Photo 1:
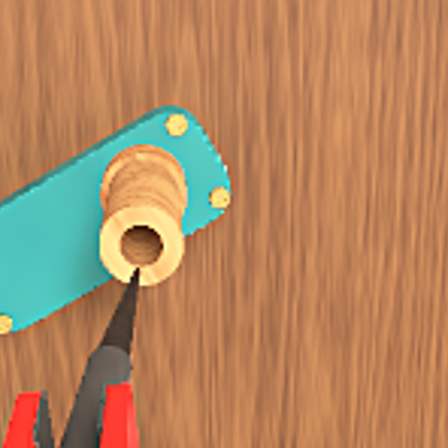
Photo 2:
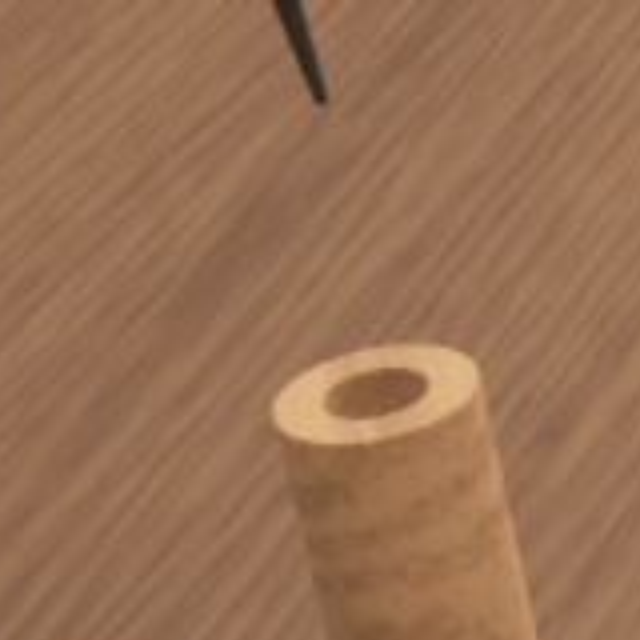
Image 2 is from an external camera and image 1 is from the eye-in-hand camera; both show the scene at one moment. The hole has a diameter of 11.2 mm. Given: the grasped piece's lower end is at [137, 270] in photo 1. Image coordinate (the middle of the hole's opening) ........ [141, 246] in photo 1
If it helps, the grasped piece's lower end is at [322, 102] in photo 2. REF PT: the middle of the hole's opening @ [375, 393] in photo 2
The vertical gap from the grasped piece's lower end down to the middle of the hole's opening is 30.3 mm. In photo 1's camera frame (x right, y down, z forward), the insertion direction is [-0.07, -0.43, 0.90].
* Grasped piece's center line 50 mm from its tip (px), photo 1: [109, 367]
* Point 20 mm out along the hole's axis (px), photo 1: [139, 270]
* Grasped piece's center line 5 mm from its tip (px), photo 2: [306, 56]
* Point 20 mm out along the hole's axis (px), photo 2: [333, 213]
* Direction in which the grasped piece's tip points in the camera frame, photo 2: [0.23, 0.79, 0.57]
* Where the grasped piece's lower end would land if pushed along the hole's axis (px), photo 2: [386, 377]
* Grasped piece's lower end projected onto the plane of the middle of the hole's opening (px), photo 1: [139, 233]
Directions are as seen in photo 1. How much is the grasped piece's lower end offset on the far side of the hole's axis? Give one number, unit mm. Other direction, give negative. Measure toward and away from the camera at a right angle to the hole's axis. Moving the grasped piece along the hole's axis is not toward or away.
-3.4
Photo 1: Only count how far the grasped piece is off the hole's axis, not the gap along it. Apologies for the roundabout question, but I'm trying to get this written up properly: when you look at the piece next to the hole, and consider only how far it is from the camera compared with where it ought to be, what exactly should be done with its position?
Move it farther from the camera
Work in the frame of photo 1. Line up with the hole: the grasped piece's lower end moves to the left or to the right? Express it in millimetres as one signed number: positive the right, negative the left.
+0.6
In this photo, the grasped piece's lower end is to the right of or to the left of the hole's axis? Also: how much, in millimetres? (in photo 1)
Left, 0.6 mm
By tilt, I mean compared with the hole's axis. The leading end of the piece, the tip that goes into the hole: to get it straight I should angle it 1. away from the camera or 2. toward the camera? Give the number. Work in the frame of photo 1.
1
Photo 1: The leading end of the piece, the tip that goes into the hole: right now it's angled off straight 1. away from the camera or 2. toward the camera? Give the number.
2
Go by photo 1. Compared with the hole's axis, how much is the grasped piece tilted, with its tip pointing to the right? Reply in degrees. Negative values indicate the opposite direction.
+5
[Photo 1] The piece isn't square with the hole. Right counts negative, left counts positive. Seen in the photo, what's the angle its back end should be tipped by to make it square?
-5°
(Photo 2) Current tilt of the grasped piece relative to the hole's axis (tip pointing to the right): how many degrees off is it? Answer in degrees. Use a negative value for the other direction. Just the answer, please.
+6
